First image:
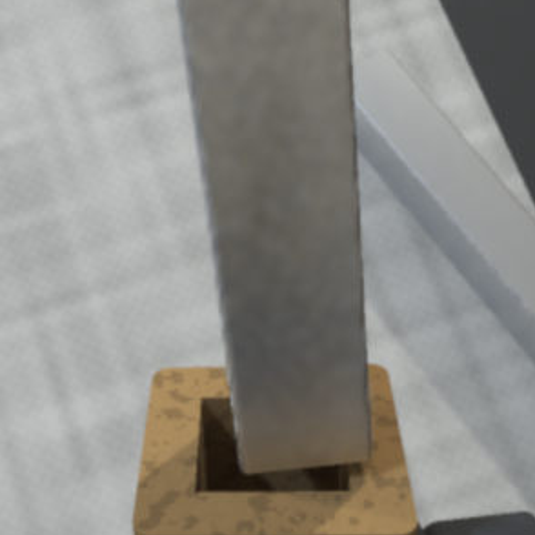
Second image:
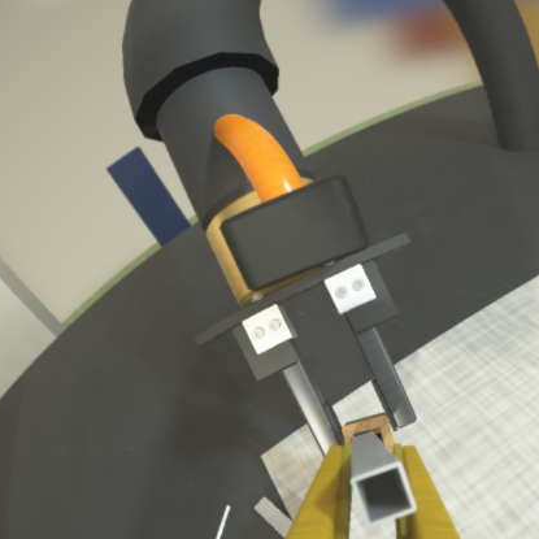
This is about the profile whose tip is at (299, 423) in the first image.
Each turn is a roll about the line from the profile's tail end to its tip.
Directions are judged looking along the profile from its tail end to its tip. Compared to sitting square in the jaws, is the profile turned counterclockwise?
yes
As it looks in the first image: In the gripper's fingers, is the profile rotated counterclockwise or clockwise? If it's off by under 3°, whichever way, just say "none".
counterclockwise
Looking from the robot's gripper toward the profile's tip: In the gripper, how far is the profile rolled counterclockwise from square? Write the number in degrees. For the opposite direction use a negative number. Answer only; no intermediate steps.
+19.3
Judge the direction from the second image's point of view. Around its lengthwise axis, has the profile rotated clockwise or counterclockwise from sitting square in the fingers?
counterclockwise
